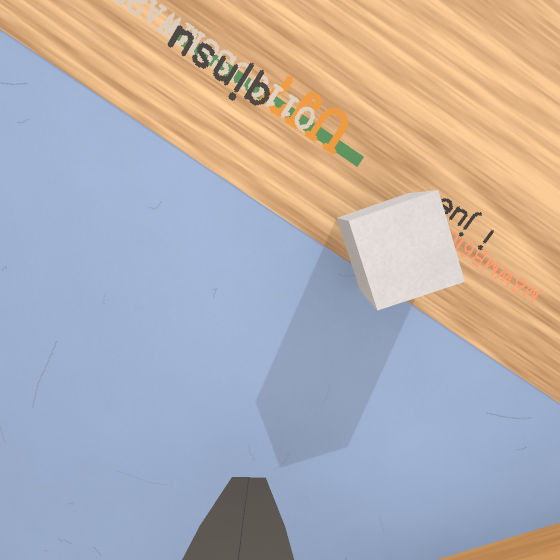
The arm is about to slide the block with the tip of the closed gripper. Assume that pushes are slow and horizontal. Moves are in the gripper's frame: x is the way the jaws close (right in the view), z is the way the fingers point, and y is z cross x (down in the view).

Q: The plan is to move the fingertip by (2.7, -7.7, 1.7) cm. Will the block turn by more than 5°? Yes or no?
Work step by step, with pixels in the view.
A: The push goes from (250, 491) to (357, 197).
In the view, it goes mostly up.
The center of mass is at (394, 246).
The push's line passes left of the center of mass.
Pushing up, left of the center of mass, turns it clockwise.
Answer: Yes

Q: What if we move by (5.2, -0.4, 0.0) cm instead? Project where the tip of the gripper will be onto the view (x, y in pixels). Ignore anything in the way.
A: (442, 482)
